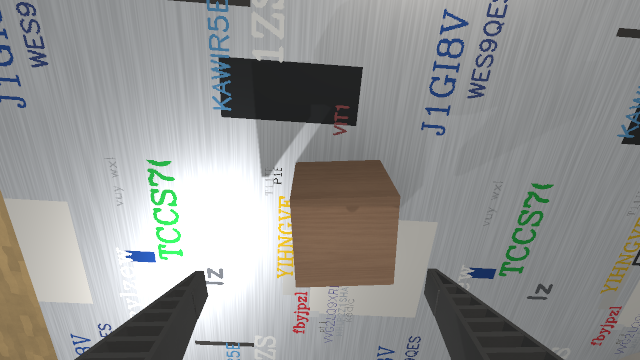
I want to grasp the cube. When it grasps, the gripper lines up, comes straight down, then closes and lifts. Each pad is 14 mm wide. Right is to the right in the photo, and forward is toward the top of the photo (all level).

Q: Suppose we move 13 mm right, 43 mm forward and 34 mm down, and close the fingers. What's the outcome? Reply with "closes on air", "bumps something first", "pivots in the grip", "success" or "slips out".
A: success

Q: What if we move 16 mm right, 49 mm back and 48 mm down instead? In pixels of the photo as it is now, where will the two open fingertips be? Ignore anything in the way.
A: (263, 292) and (417, 290)

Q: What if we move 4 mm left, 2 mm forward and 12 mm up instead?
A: (187, 299) and (426, 297)

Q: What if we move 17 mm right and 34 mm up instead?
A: (225, 345) and (500, 342)

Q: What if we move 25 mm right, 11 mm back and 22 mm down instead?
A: (269, 271) and (456, 269)

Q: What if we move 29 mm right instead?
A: (269, 282) and (487, 280)
